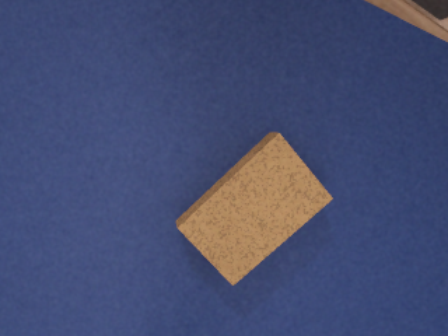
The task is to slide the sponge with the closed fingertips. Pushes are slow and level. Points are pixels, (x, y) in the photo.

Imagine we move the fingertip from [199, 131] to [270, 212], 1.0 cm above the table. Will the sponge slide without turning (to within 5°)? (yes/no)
no
